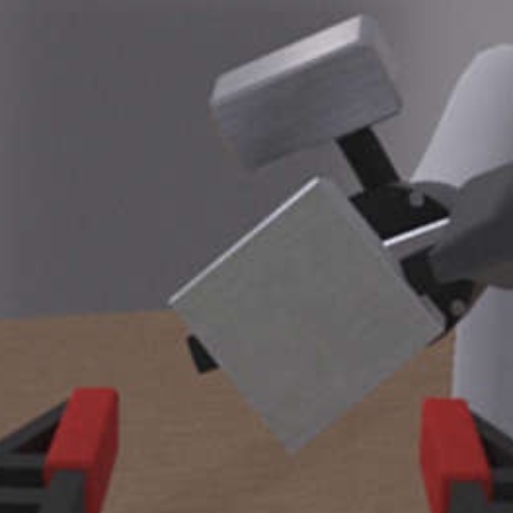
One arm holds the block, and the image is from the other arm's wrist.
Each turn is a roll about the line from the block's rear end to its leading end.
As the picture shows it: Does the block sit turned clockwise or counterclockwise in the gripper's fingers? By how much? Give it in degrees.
counterclockwise, 19 degrees

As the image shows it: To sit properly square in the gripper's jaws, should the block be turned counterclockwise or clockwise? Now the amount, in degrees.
clockwise, 19 degrees

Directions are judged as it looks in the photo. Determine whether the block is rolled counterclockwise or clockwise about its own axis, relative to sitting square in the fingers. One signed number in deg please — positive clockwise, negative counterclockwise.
-19
